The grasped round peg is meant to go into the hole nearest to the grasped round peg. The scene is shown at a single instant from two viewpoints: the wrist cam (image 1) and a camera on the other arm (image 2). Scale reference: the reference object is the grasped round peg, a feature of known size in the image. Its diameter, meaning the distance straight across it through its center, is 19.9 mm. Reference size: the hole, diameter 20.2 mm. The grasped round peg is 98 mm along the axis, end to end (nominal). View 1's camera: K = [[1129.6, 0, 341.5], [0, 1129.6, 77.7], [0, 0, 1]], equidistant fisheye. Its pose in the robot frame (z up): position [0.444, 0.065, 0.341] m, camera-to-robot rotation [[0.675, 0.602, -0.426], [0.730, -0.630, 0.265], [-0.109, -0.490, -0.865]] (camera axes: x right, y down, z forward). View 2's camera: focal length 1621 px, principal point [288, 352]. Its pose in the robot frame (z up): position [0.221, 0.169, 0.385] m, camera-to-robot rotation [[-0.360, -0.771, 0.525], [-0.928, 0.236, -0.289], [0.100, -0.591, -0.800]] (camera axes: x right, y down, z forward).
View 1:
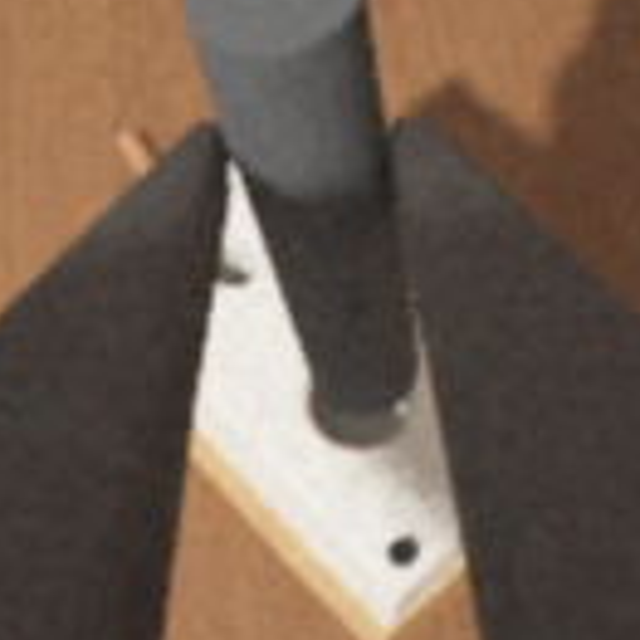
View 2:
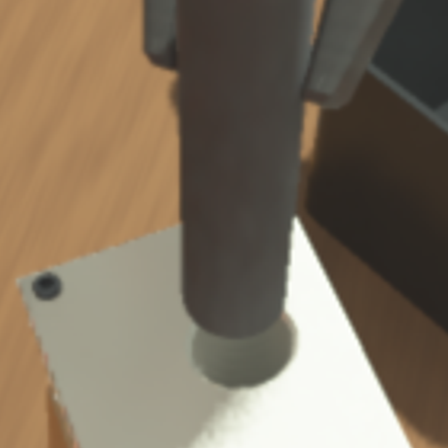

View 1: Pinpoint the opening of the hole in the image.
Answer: [360, 396]

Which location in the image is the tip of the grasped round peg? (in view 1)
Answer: [364, 365]

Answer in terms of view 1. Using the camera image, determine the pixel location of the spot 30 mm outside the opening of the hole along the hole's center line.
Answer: [366, 336]

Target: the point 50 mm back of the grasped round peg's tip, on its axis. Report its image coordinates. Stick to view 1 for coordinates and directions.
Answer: [328, 219]

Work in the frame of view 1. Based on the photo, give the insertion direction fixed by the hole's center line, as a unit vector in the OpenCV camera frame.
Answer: [-0.01, 0.59, 0.81]

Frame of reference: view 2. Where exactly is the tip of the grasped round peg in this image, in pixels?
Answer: [234, 292]

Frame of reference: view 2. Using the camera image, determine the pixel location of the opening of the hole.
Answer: [242, 342]

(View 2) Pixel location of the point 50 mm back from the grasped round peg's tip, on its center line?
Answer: [240, 137]

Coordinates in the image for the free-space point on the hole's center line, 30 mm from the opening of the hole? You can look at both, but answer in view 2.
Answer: [228, 251]

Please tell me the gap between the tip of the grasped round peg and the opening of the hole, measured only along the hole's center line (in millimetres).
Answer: 16.9 mm

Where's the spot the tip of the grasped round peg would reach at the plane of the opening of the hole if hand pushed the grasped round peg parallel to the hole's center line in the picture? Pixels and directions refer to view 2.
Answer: [241, 341]

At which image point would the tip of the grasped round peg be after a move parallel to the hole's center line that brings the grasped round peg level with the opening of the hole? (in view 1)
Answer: [361, 397]

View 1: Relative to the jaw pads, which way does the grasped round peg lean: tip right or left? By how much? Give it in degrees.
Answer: right, 7 deg

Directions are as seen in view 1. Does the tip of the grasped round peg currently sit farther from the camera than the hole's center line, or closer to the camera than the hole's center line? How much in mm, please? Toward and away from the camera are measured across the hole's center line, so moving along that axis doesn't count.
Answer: closer, 0.1 mm

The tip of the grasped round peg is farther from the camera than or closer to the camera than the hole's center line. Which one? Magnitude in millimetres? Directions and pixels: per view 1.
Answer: closer, 0.1 mm

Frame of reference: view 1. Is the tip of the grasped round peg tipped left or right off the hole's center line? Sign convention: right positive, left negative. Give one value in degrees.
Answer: 8

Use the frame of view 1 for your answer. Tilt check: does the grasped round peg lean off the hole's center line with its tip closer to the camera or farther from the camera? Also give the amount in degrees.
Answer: closer, 2 deg

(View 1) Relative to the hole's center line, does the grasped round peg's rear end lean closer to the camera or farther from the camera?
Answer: farther
